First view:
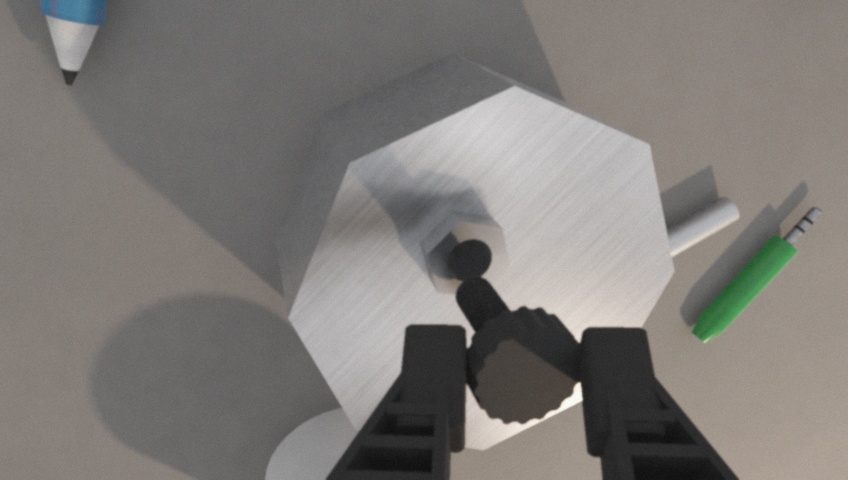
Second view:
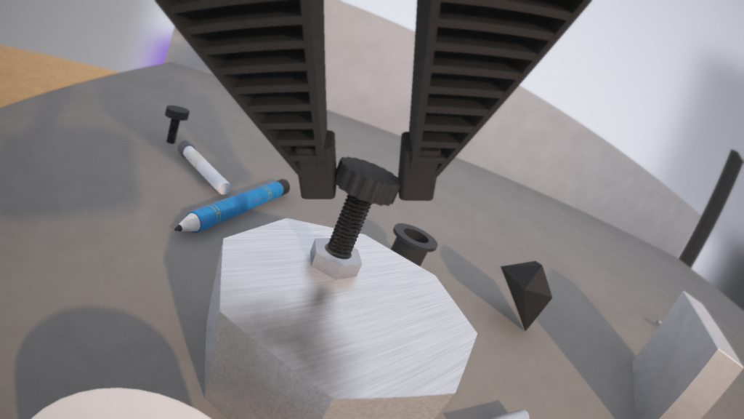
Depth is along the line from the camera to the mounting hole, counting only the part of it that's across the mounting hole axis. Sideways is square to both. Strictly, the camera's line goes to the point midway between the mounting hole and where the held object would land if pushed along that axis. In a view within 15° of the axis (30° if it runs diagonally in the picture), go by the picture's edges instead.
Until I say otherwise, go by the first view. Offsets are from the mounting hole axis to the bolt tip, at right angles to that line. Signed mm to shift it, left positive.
-3.2 mm

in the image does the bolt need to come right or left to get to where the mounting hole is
right

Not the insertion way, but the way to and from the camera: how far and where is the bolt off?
4.6 mm too far from the camera

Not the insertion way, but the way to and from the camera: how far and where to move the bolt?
4.6 mm closer to the camera

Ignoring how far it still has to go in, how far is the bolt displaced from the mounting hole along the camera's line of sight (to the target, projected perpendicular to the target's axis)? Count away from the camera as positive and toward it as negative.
+4.6 mm
